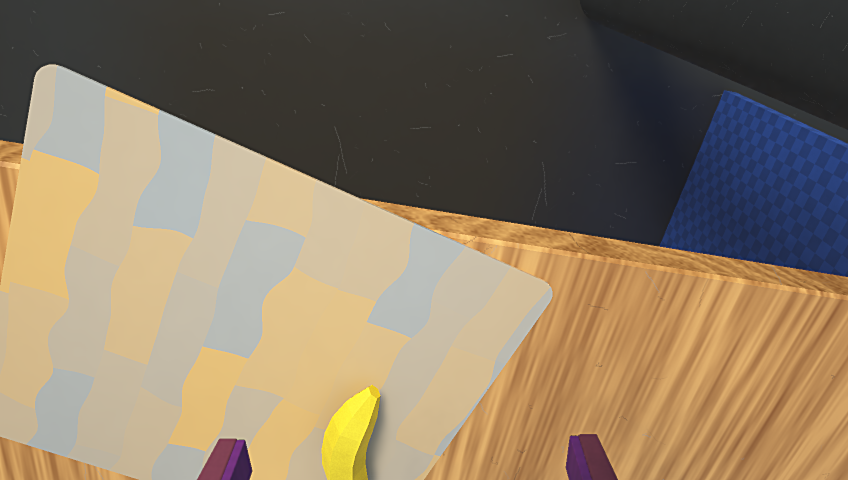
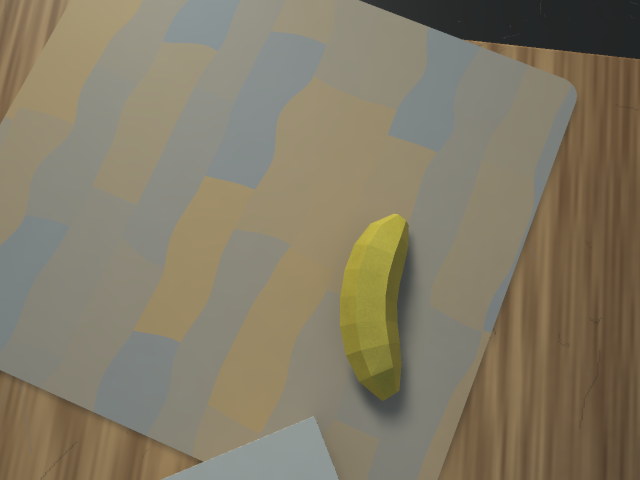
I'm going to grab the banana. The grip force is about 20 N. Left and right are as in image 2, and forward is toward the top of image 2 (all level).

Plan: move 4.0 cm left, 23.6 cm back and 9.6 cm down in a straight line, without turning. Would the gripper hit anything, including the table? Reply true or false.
false
